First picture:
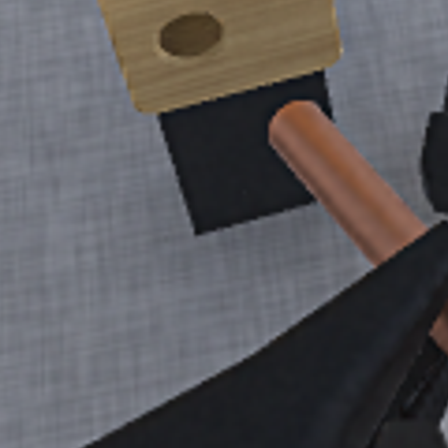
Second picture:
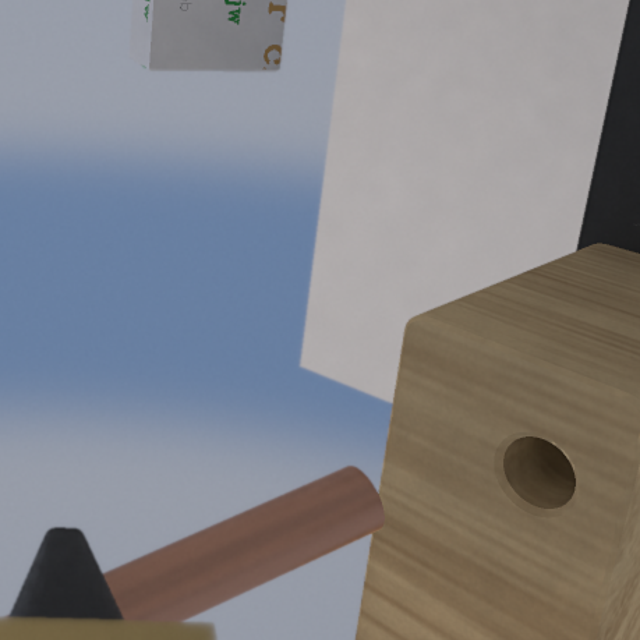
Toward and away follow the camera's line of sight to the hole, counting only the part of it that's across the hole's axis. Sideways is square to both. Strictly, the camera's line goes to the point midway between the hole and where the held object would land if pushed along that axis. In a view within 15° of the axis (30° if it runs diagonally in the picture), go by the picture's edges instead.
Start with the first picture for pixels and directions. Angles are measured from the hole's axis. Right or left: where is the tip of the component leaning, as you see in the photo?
left

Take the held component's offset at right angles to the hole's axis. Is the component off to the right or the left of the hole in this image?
The right

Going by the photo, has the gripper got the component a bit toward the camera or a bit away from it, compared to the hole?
A bit toward the camera, 1 mm.

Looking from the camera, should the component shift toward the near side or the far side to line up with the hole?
Far side

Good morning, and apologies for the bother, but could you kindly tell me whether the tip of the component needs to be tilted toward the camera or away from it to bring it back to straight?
Toward

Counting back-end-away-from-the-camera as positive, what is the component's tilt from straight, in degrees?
-13 degrees
